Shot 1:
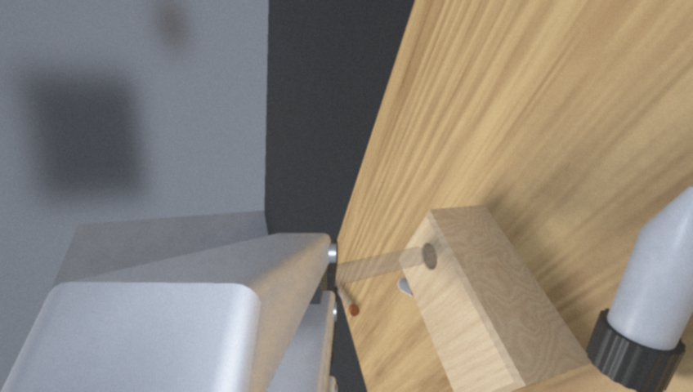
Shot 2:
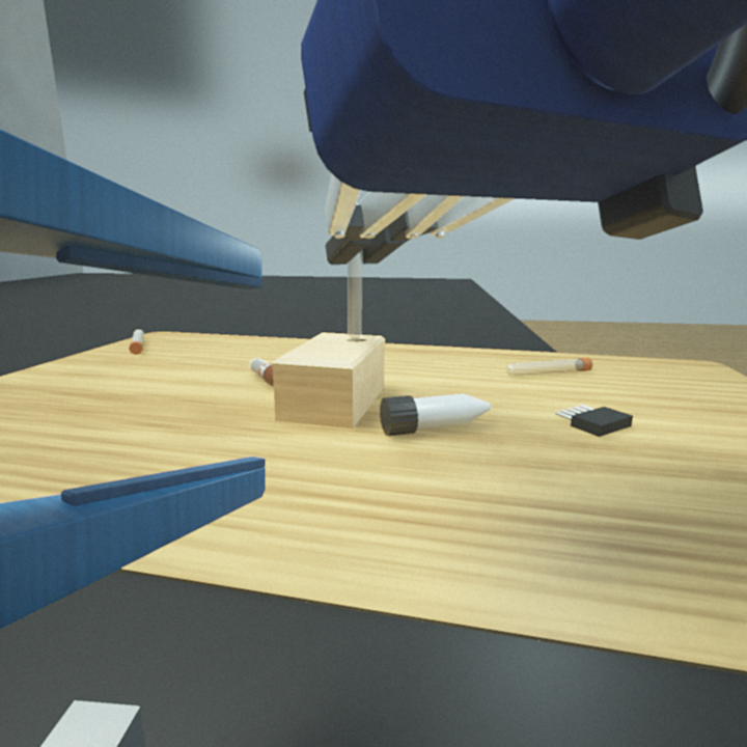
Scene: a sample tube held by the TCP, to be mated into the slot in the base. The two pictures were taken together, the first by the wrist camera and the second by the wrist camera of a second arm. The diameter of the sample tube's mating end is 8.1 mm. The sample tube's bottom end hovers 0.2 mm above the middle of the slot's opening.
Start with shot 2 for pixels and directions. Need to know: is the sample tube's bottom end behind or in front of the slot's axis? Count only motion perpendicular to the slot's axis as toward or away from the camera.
behind
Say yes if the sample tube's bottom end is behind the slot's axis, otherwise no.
yes
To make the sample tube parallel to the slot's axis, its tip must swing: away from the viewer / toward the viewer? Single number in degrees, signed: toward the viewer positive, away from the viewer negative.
6
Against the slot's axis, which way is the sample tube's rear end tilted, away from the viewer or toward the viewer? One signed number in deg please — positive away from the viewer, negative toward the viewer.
-6
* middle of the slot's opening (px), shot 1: (428, 256)
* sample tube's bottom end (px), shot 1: (424, 254)
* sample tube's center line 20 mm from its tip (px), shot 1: (387, 263)
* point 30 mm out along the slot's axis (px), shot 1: (366, 265)
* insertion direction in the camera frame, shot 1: [0.94, -0.06, 0.34]
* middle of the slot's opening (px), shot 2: (356, 339)
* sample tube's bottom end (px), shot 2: (354, 338)
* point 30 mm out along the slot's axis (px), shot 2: (356, 287)
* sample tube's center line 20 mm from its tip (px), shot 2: (354, 305)
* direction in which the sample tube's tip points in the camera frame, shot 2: [-0.02, 0.93, 0.38]
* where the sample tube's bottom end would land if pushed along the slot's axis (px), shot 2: (354, 338)
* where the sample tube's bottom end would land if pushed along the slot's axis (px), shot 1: (425, 254)
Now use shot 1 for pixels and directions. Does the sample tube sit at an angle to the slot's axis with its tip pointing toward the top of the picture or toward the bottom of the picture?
up
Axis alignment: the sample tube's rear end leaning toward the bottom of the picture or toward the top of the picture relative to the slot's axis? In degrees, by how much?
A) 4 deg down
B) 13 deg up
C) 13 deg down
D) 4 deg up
A
